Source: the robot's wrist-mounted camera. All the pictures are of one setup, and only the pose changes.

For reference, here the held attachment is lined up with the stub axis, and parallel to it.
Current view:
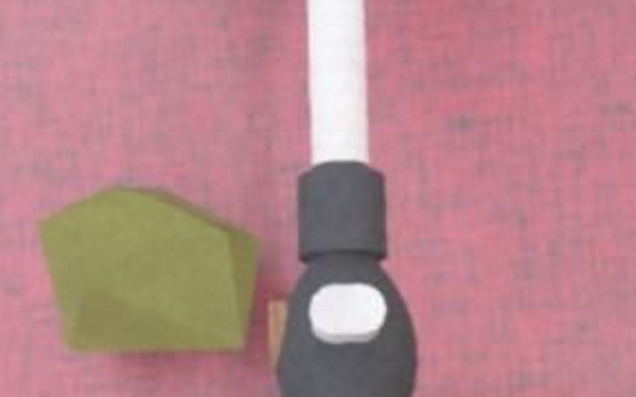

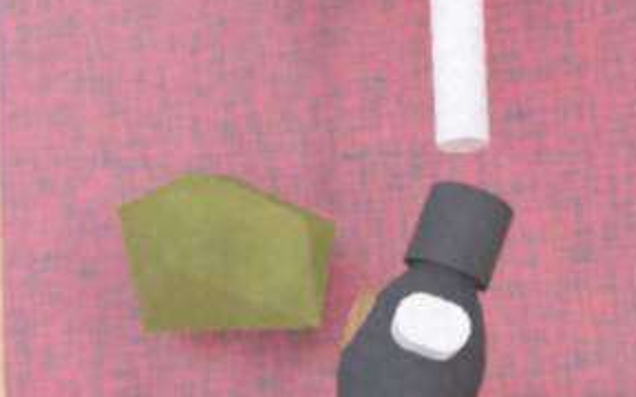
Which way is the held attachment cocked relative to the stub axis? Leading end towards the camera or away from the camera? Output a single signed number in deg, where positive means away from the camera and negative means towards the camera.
3.5
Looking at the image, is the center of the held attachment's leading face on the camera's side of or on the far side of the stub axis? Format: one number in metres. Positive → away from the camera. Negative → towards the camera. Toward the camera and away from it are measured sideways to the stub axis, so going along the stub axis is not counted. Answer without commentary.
-0.012
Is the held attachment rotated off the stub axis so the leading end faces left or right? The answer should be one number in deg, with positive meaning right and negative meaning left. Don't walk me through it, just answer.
21.7
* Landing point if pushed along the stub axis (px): [469, 118]
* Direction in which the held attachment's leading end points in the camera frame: [0.35, -0.93, 0.13]
